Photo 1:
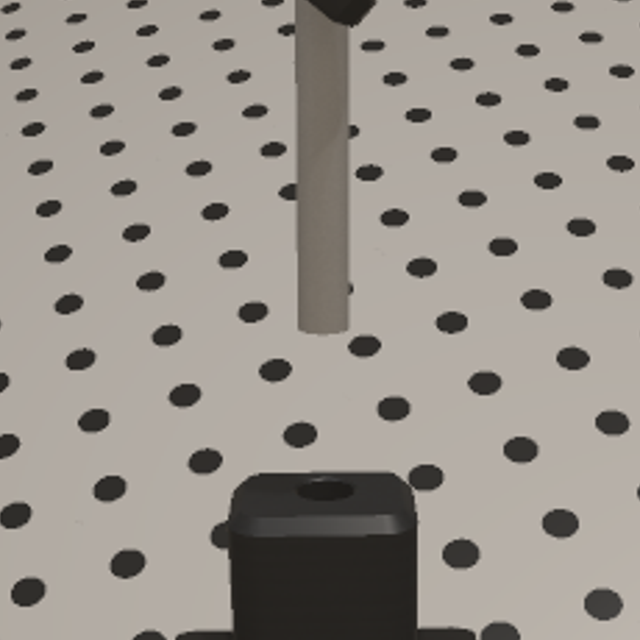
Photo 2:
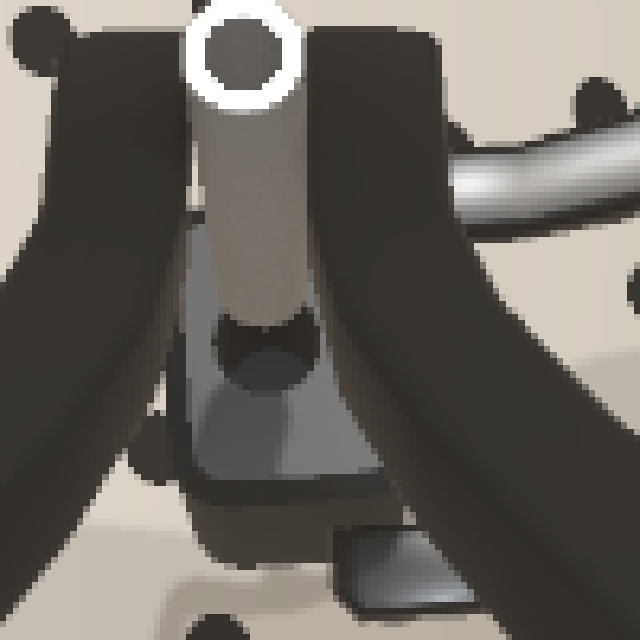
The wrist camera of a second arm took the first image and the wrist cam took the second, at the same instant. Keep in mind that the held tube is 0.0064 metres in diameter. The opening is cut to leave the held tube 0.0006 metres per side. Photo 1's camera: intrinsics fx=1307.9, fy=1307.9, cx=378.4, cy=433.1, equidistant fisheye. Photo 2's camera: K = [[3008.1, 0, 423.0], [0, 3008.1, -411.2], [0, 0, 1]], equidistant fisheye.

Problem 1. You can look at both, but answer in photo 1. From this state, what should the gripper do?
It's lined up and straight, so push it straight in.
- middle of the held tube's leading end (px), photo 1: (323, 328)
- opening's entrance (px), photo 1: (325, 489)
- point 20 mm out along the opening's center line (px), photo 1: (322, 338)
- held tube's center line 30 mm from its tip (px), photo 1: (322, 85)
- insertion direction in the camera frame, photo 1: [0.00, 0.95, 0.32]
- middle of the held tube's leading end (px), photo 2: (262, 282)
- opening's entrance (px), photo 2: (266, 341)
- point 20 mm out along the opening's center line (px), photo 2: (262, 289)
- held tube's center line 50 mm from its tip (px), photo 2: (245, 84)
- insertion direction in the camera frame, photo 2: [-0.03, 0.42, 0.91]
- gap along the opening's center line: 21.4 mm
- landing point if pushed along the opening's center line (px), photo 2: (267, 339)
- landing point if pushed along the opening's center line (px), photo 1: (326, 489)

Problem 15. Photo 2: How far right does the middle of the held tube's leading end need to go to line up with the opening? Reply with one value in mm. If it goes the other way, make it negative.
0.0
